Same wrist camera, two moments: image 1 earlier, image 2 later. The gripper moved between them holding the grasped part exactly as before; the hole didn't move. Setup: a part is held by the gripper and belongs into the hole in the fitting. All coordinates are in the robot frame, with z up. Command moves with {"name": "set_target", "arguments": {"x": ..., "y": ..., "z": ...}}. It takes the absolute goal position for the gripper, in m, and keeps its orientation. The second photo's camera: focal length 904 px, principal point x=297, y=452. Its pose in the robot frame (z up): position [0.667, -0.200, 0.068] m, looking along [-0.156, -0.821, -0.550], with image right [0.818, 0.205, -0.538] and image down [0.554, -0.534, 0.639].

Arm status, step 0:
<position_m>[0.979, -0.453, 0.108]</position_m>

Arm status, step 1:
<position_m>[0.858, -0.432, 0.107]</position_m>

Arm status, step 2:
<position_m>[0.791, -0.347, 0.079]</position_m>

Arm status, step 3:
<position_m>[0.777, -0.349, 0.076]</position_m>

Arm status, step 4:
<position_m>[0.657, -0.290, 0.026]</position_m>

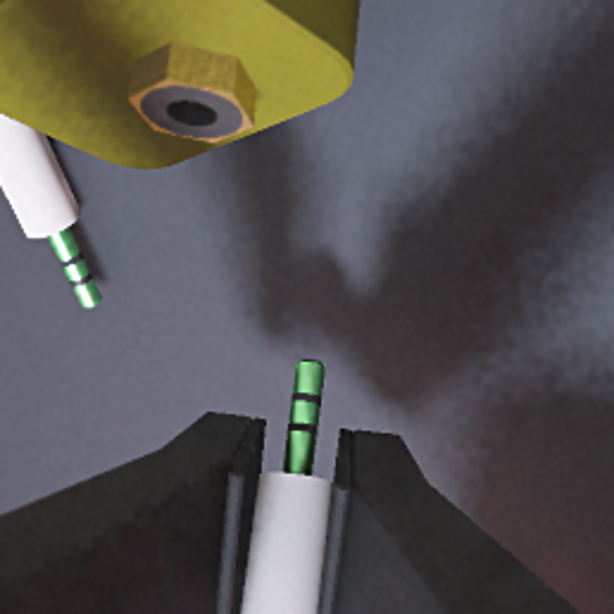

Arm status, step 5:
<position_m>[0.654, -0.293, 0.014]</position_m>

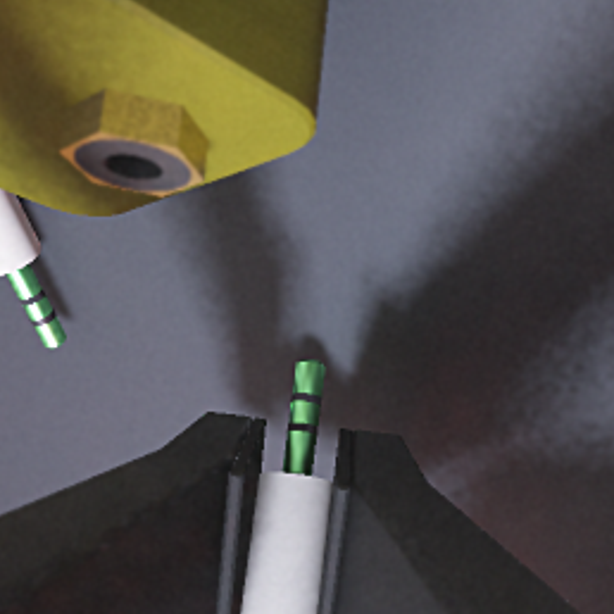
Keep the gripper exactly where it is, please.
{"name": "set_target", "arguments": {"x": 0.654, "y": -0.293, "z": 0.014}}
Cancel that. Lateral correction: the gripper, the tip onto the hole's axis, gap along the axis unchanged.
{"name": "set_target", "arguments": {"x": 0.645, "y": -0.259, "z": 0.040}}
